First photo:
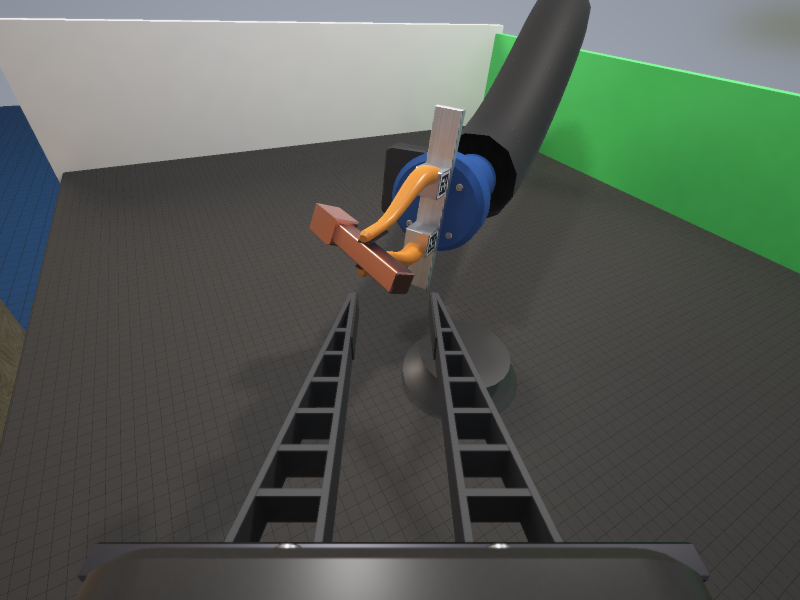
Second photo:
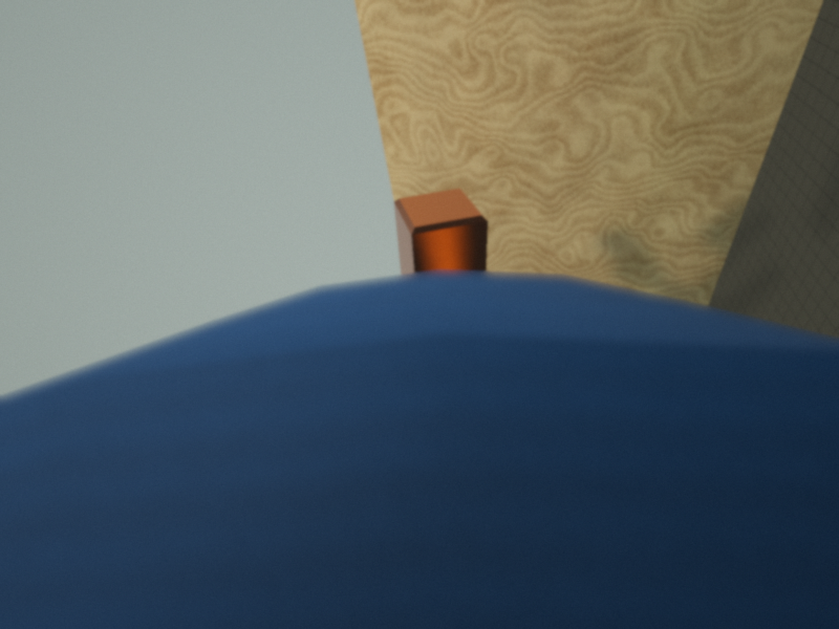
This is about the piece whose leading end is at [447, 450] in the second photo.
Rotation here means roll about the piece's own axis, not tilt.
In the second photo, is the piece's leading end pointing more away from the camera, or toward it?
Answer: Away

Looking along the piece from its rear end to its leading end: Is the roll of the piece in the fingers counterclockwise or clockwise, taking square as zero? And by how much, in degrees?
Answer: 15.3° counterclockwise
